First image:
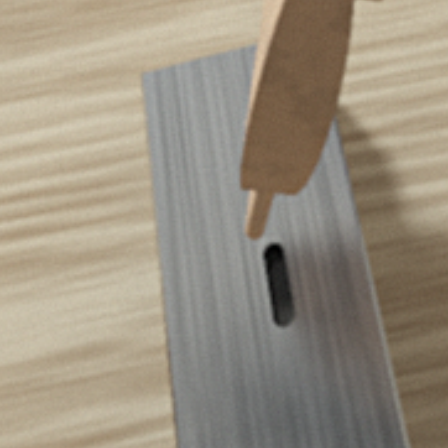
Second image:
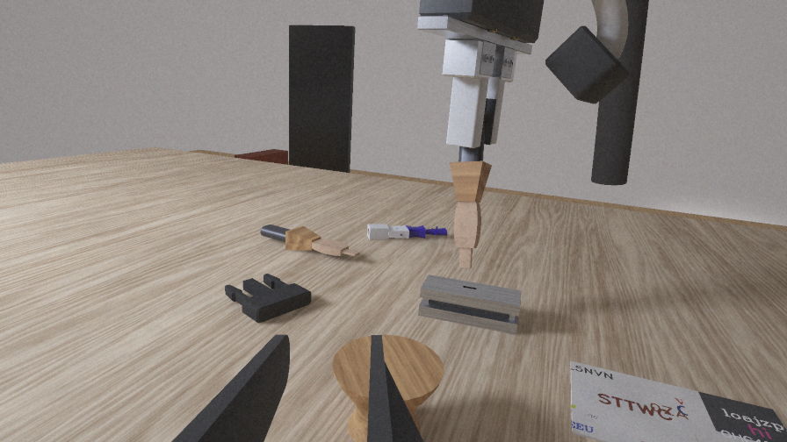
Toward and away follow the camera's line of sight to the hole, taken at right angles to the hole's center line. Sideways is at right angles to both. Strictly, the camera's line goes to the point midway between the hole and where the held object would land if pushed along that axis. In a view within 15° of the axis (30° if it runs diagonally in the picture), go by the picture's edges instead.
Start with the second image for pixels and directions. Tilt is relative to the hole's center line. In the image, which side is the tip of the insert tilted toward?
Right
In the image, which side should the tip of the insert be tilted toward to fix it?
Left
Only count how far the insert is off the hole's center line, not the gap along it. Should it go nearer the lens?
Yes
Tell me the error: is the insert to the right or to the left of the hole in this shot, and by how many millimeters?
To the left, 4 millimeters
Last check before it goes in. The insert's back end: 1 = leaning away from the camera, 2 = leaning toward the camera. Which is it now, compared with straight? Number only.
1
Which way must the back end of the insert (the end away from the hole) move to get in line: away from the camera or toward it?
Toward it
